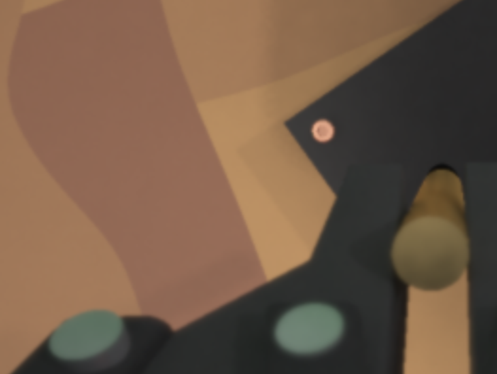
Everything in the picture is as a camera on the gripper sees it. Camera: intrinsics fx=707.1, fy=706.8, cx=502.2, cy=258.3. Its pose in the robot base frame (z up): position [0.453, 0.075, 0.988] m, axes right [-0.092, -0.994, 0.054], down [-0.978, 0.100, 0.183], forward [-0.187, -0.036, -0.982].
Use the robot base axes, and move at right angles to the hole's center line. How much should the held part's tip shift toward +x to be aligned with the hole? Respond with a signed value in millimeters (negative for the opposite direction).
-1
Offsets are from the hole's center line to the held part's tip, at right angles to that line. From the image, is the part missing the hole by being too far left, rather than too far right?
No
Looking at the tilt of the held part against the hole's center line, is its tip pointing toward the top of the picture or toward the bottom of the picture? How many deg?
up, 1 deg
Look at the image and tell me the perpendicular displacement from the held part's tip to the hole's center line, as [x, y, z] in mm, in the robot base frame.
[-0.7, 0.9, 0.0]
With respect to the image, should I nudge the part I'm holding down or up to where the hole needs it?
down
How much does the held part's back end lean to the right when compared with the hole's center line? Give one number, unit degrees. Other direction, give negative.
1
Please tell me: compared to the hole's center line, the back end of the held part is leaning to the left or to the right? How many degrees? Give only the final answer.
right, 1 deg
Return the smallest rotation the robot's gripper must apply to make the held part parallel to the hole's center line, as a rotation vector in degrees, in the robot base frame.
[-1, 1, 0]
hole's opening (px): [442, 179]
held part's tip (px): [442, 189]
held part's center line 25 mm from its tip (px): [438, 211]
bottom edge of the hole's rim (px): [442, 195]
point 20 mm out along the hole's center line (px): [438, 188]
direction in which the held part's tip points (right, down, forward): [-0.07, -0.19, 0.98]
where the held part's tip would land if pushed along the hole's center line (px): [446, 175]
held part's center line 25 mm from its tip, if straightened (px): [435, 208]
